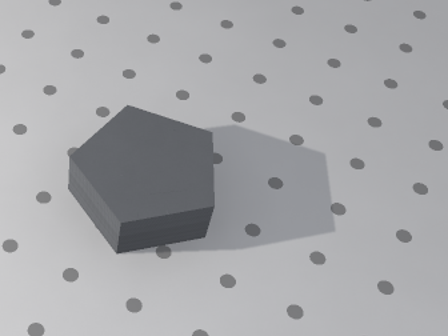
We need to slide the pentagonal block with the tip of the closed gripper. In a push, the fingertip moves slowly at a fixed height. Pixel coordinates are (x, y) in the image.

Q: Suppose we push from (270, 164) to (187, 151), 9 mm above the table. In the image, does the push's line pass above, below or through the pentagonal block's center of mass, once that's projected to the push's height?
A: Above it

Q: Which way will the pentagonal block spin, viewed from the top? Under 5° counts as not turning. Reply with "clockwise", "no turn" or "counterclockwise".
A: counterclockwise
